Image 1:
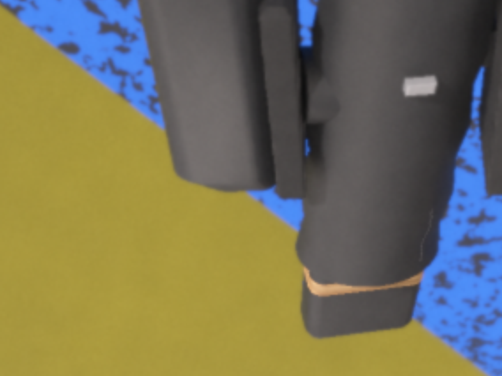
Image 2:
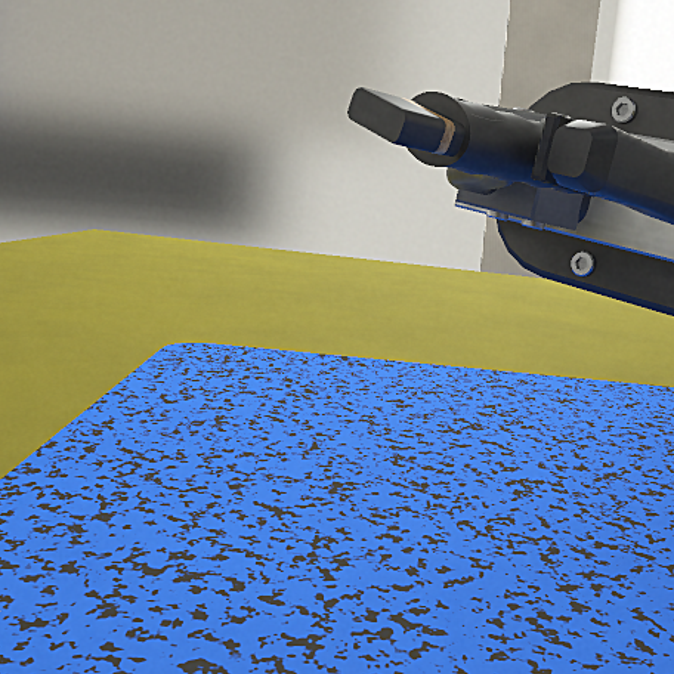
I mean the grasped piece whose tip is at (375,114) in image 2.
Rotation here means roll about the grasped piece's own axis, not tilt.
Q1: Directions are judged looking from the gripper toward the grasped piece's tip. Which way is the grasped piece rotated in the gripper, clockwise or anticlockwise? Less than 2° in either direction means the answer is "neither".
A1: Anticlockwise
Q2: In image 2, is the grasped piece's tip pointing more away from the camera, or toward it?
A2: Toward
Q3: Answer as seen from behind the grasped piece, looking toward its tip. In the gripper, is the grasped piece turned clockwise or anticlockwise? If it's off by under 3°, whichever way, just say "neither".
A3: Anticlockwise
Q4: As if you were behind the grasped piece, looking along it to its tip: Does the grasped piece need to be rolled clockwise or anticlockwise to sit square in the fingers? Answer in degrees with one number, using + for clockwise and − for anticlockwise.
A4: 12
